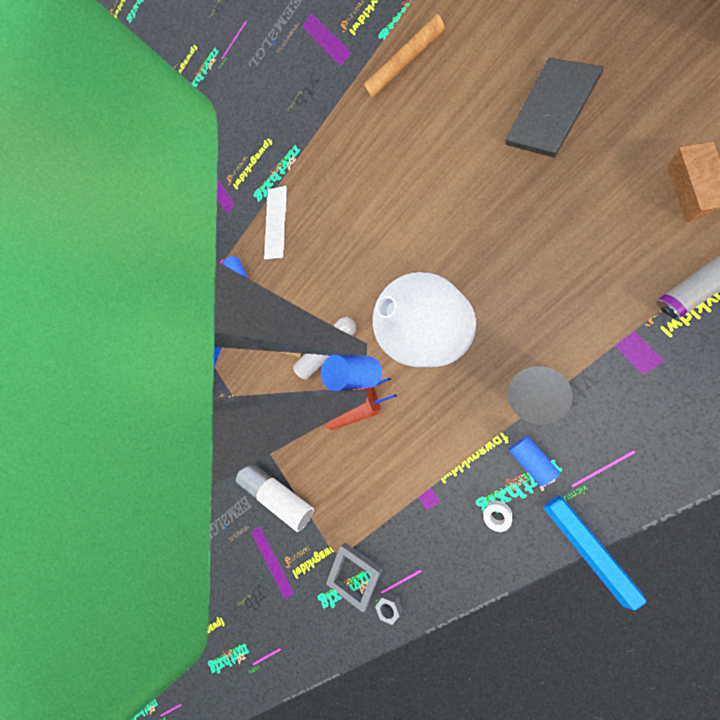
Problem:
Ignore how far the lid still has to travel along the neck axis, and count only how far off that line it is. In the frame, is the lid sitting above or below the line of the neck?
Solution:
Below
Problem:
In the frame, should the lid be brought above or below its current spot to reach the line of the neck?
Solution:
Above
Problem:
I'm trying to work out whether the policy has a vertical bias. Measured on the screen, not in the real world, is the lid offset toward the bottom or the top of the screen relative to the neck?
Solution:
Bottom
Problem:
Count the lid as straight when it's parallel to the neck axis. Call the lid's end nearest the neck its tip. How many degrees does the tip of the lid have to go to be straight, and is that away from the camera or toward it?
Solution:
7°, away from the camera
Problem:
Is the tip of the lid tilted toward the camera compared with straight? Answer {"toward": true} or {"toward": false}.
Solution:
{"toward": true}
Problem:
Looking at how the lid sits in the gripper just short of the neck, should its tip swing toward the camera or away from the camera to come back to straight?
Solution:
Its tip should swing 7° away from the camera.
